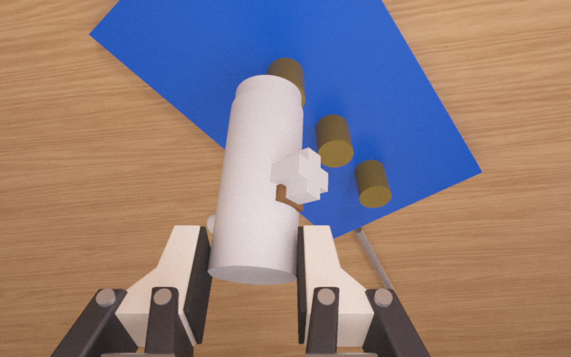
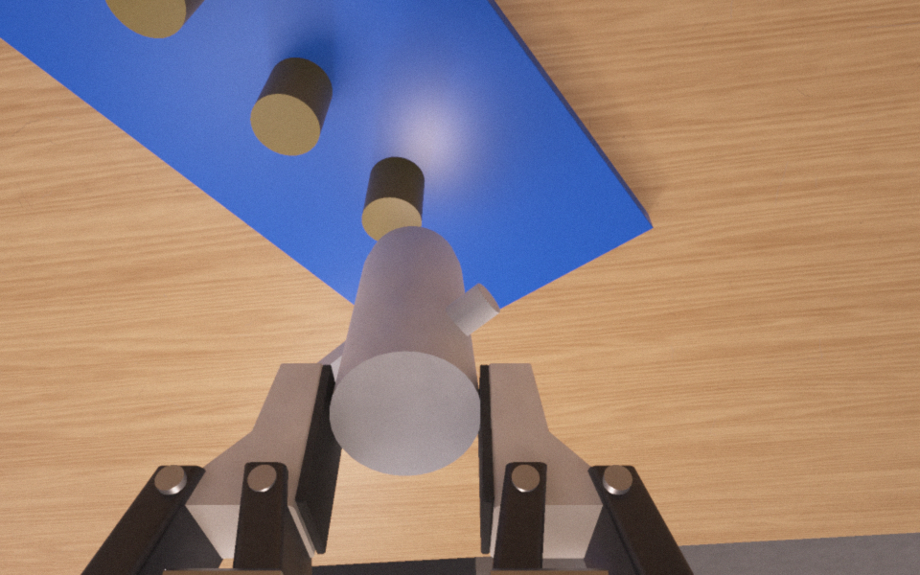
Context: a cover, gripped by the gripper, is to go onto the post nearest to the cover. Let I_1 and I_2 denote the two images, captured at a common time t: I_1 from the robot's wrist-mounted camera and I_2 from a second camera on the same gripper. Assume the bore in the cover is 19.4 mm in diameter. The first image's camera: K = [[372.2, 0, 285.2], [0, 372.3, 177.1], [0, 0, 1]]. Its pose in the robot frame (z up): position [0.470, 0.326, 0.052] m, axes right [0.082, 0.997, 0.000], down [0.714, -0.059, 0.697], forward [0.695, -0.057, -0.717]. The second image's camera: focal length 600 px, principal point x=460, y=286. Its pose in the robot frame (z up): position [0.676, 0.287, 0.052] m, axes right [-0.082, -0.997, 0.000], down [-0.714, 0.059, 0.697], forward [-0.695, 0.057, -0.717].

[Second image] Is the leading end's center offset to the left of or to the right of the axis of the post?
right
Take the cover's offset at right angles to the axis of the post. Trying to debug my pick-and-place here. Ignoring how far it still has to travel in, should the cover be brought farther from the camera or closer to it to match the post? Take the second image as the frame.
Closer
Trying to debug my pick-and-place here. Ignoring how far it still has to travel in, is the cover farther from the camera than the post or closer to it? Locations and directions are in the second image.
Farther
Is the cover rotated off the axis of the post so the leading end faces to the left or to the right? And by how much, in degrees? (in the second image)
0 degrees
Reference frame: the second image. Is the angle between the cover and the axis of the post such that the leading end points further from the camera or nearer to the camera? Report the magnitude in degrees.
further, 20 degrees
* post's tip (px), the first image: x=285, y=99
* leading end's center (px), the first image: x=268, y=97
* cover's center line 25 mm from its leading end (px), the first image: x=264, y=148
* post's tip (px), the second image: x=391, y=222
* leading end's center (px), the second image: x=412, y=268
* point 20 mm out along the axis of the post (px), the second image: x=385, y=265
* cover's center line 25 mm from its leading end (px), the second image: x=411, y=304
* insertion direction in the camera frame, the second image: [0.00, -0.70, 0.72]
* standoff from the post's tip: 12 mm
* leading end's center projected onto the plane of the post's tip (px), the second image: x=414, y=243
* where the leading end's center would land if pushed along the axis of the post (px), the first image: x=269, y=82
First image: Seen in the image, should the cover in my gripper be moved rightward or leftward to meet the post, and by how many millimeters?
Rightward, 7 mm
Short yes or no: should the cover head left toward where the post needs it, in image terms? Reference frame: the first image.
No
